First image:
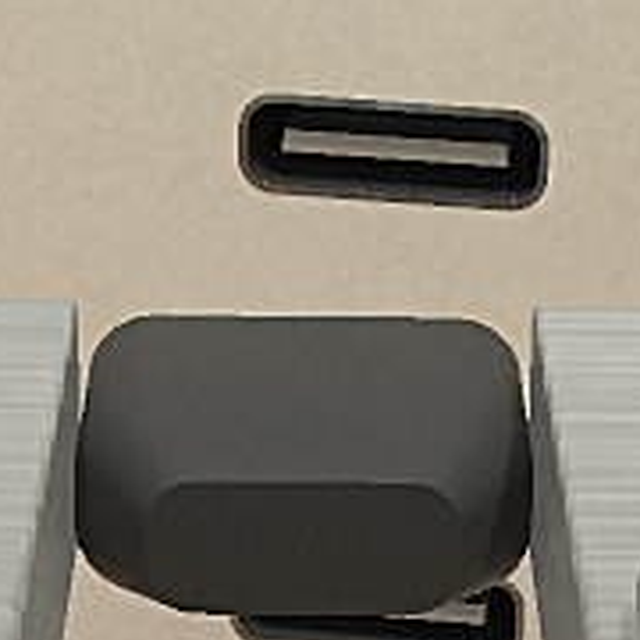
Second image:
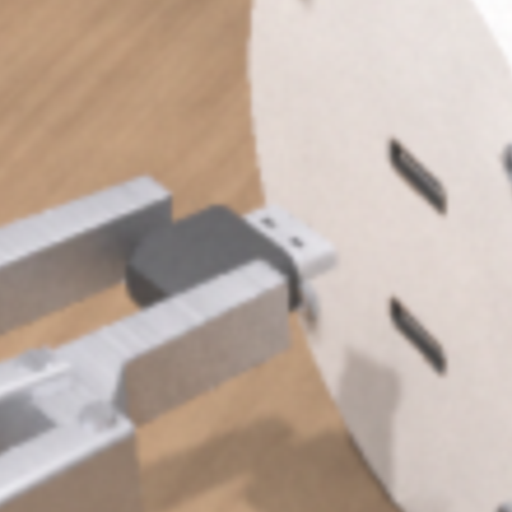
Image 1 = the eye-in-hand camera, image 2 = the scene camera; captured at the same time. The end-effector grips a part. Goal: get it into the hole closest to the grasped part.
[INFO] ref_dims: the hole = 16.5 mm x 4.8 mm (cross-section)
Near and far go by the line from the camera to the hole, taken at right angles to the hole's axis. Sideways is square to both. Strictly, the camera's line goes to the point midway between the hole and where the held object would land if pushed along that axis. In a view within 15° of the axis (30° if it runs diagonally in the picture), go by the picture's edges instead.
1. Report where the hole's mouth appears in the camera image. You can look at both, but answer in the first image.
x=392, y=152
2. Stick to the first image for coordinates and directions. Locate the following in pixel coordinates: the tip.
x=305, y=348
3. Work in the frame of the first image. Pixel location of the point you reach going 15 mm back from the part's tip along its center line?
x=304, y=457
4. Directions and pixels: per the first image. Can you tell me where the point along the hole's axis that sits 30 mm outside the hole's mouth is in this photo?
x=312, y=323
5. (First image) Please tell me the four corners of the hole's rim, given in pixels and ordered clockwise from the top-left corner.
x=248, y=100, x=541, y=120, x=537, y=203, x=246, y=182
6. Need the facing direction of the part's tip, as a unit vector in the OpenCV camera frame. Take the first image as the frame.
[-0.02, -0.39, 0.92]
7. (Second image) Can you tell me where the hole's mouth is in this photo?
x=417, y=176
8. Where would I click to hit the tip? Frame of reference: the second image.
x=305, y=234
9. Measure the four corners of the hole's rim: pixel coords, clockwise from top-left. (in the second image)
x=389, y=135, x=445, y=189, x=444, y=217, x=389, y=163
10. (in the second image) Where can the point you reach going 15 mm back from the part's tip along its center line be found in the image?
x=219, y=272
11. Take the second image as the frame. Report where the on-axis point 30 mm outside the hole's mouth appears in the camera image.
x=229, y=231
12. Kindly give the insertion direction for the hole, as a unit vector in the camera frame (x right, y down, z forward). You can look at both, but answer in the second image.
[0.86, -0.25, 0.45]
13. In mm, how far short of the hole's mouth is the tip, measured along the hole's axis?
17 mm
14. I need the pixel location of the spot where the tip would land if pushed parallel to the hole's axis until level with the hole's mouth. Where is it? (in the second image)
x=409, y=203
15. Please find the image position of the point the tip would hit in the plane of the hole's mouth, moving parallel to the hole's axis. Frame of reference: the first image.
x=351, y=250
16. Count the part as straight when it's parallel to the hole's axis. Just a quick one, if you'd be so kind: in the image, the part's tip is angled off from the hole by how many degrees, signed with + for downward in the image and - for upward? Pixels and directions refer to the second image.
-6°
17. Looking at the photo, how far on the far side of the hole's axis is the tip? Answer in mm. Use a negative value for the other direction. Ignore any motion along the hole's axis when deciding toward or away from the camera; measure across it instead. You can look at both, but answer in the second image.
+5
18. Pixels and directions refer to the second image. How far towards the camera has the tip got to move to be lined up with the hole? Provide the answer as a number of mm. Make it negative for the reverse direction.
+5
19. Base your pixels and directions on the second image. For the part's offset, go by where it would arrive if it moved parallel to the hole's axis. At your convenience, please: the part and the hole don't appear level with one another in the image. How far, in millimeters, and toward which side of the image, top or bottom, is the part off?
Toward the bottom, 4 mm
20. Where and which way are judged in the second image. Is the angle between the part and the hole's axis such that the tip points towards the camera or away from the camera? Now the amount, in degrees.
Away, 6 deg
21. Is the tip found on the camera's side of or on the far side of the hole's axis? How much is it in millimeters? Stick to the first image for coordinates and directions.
Far side, 6 mm
